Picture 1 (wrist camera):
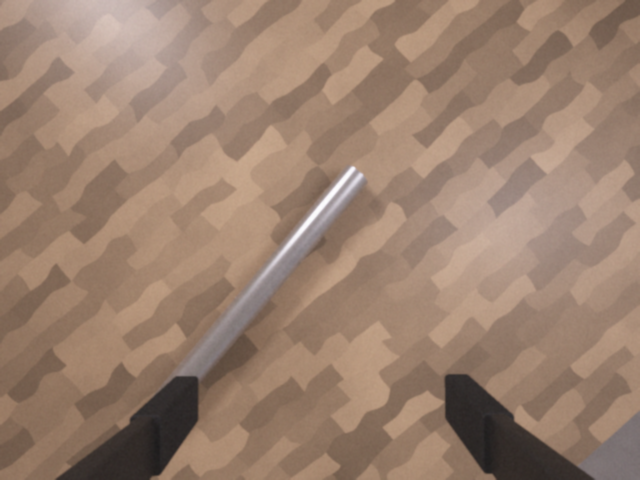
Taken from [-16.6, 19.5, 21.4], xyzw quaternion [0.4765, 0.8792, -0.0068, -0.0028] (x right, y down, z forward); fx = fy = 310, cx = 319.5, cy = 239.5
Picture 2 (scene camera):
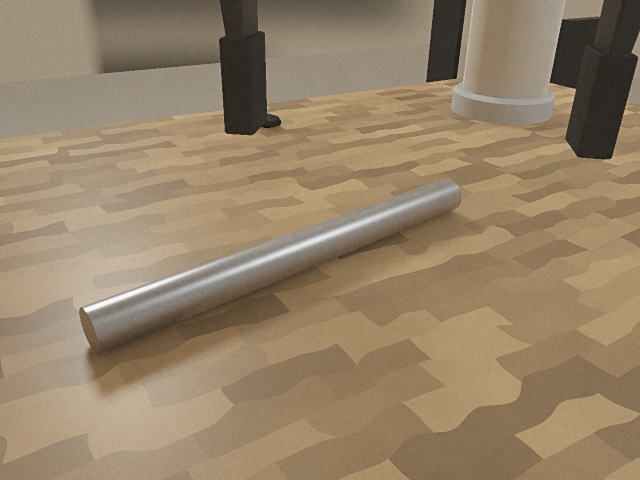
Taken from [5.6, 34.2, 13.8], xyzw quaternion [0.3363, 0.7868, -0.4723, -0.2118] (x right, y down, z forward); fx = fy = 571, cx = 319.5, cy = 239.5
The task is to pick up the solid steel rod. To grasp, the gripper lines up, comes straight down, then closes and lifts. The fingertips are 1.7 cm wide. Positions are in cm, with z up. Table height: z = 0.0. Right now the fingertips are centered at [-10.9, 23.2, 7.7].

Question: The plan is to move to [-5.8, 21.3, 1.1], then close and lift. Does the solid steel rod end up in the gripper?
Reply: No.

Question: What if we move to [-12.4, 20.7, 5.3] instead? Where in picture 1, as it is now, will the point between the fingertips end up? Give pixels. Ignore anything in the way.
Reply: [296, 324]

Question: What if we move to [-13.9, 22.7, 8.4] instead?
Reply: [350, 340]

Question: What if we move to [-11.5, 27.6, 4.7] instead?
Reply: [396, 406]

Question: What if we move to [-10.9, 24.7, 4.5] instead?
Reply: [344, 384]

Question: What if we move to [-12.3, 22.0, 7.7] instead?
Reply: [315, 356]

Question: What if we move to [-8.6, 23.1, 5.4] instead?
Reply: [295, 412]

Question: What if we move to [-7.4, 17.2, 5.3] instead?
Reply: [186, 369]

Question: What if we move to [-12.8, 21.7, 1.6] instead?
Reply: [317, 313]
